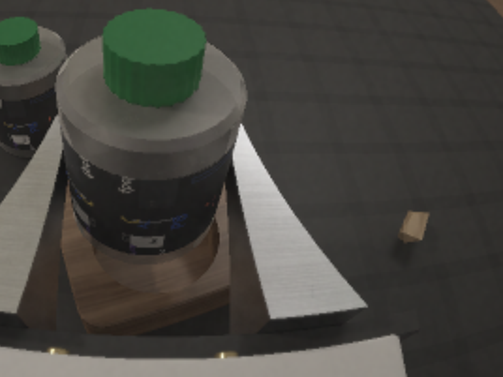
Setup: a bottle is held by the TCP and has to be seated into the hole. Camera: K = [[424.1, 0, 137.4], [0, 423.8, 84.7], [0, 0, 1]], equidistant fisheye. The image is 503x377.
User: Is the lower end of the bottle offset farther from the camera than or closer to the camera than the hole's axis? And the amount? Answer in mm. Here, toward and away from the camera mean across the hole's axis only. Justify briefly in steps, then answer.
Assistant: Lower end at [143, 204], hole at [155, 233]
Gap along the axis ≈ 29.2 mm
Pushed straight in, it lands at [142, 242]
Its miss has a component of 9.5 px closer to the camera
Scale that way ≈ 2.17 px/mm
Offset = 9.5 / 2.17 = 4.4 mm
Answer: closer, 4.4 mm

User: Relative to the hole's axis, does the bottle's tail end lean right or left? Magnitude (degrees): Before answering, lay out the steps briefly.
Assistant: Lower end at [143, 204]
50 mm back along its center line: [150, 94]
If it were straight, that would be at [146, 100]
The difference has a component of 3.8 px right
At about 3.9 px/mm, that's 3.8 / 3.9 = 1.0 mm
Its tail end leans asin(1.0 / 50) = 1° that way, so its lower end points left
Answer: right, 1 degree

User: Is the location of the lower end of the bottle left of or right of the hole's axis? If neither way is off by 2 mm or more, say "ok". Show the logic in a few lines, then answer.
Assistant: Lower end at [143, 204], hole at [155, 233]
Gap along the axis ≈ 29.2 mm
Pushed straight in, it lands at [142, 242]
Its miss has a component of 12.3 px left
Scale that way ≈ 2.49 px/mm
Offset = 12.3 / 2.49 = 4.9 mm
Answer: left

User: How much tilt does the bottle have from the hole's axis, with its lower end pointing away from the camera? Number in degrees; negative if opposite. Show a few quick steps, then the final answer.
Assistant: If it were straight, the bottle would be seen about 32° from end-on
It's seen about 34° from end-on
Its tail end leans 34 - 32 = 2° farther from the camera, so its lower end points closer to the camera
Answer: -2
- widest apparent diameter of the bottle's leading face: 129 px
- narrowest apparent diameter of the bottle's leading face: 105 px
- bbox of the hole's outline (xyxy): [91, 181, 219, 293]
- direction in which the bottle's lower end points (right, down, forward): [-0.03, 0.77, 0.64]
